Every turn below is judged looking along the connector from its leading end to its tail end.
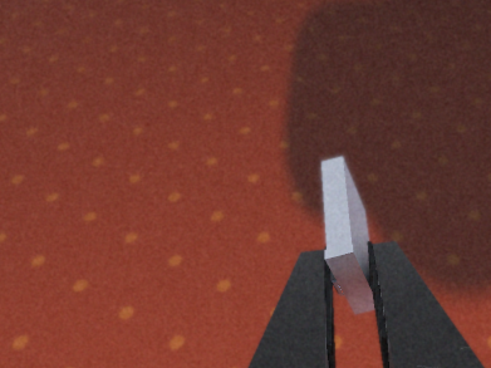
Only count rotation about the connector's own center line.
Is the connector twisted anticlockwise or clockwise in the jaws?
Clockwise
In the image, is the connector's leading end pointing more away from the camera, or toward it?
Away
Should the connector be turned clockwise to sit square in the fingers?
No
